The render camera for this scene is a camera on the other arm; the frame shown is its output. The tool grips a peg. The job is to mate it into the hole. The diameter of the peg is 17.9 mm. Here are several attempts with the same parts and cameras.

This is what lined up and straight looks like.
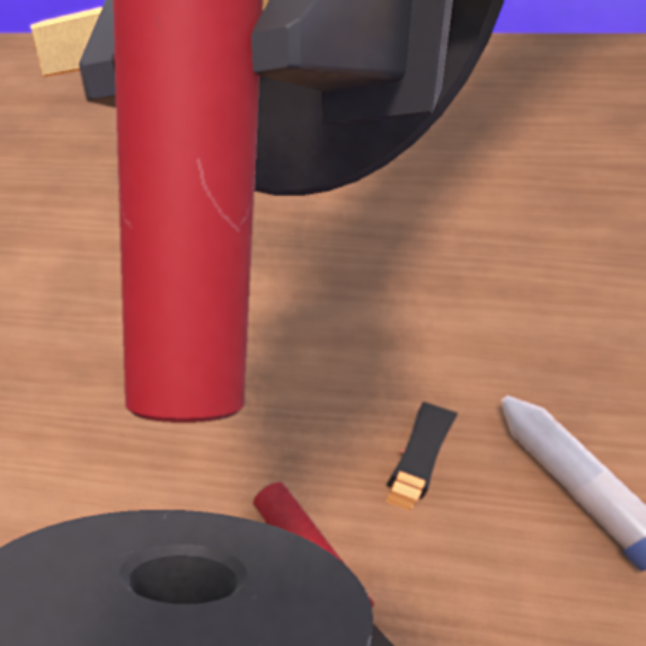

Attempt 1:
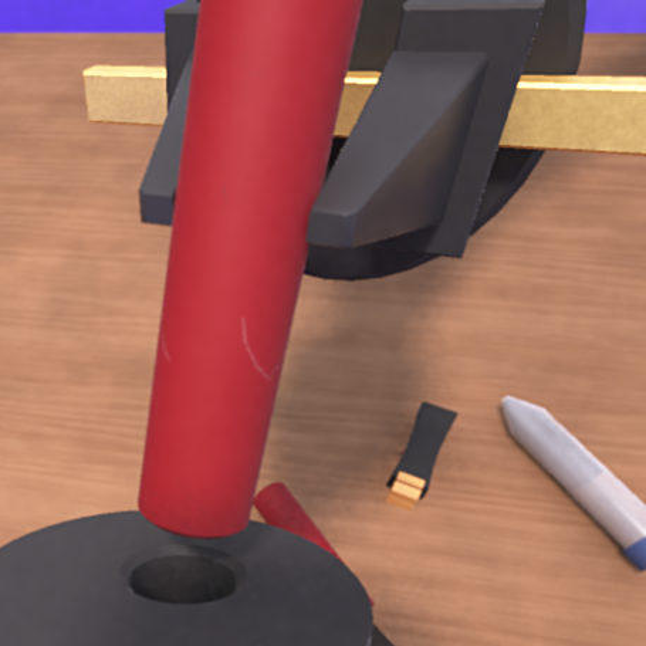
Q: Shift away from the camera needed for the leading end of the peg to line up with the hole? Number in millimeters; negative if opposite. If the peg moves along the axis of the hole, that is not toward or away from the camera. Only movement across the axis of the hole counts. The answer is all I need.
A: 1.0
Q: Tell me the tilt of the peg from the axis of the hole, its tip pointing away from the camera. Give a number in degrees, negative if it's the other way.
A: 3

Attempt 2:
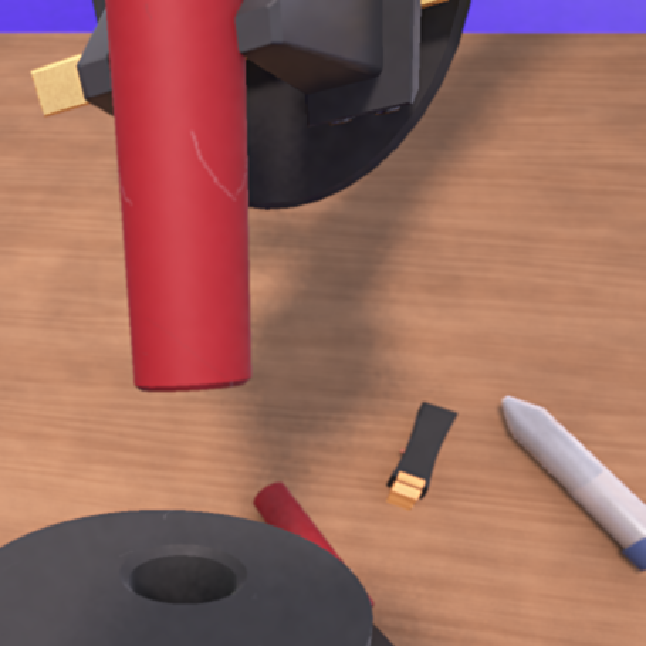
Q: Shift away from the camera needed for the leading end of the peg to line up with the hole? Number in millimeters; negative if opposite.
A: -2.5
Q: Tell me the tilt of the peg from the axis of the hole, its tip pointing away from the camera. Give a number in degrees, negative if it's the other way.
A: -6

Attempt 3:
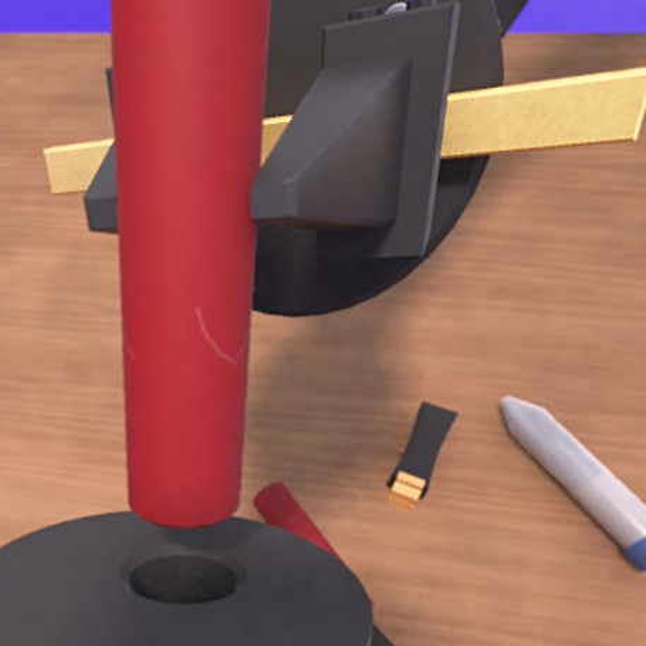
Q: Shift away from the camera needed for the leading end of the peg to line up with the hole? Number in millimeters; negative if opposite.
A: 0.1
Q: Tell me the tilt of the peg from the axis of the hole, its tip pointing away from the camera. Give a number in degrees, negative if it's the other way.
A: 5

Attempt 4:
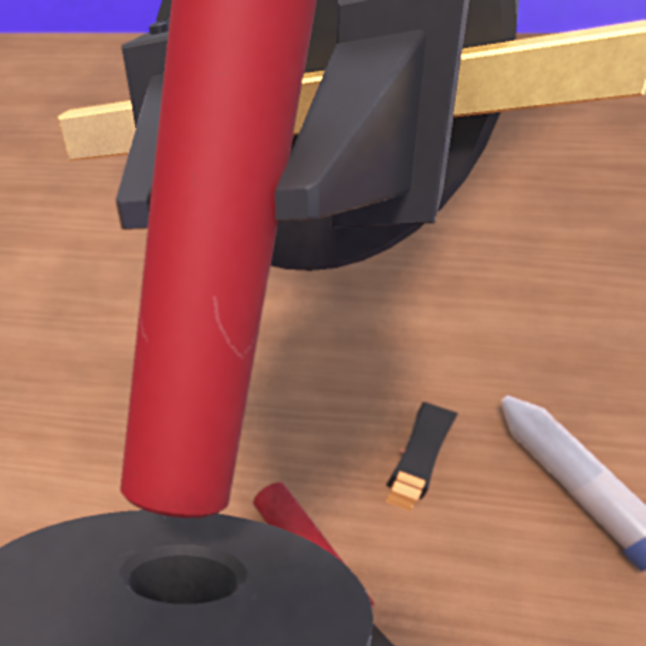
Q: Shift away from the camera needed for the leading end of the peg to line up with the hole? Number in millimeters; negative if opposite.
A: -1.9
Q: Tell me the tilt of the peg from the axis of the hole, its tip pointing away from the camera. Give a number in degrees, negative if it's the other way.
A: -2

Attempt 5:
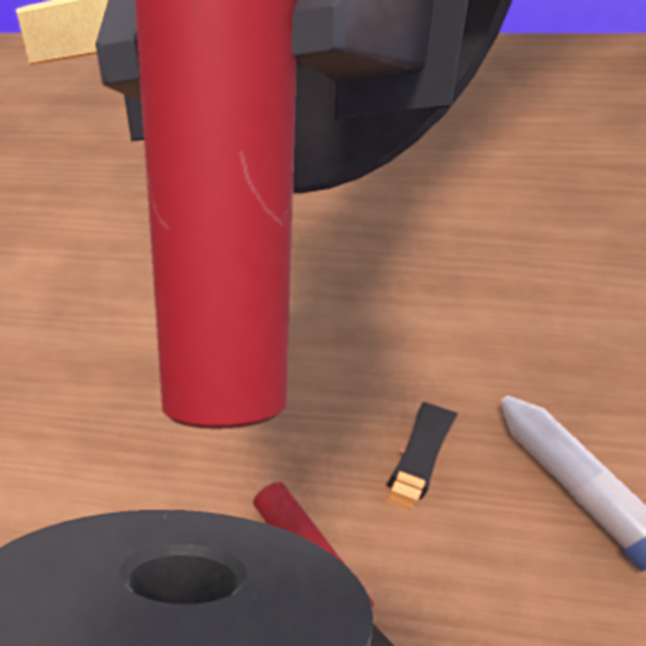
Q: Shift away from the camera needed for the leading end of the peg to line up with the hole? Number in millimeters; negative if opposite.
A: 2.5
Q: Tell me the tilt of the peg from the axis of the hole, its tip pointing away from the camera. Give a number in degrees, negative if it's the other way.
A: 4
